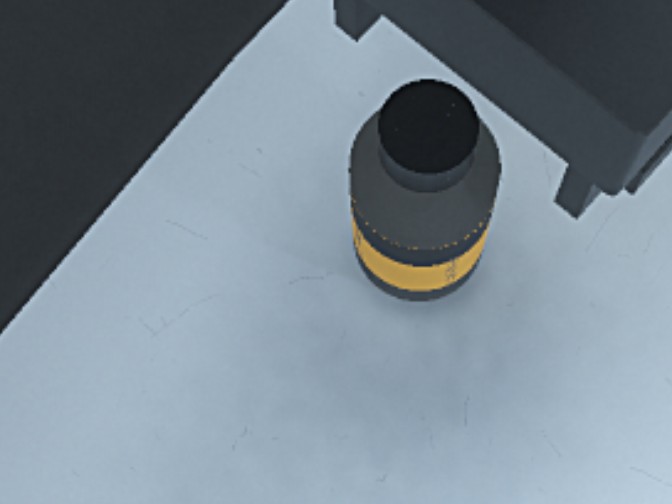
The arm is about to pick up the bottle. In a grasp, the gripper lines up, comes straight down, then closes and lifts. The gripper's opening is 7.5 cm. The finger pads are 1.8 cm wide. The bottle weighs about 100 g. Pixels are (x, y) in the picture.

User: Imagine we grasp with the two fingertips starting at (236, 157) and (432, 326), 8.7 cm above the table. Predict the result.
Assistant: The fingers miss it, and close on air.
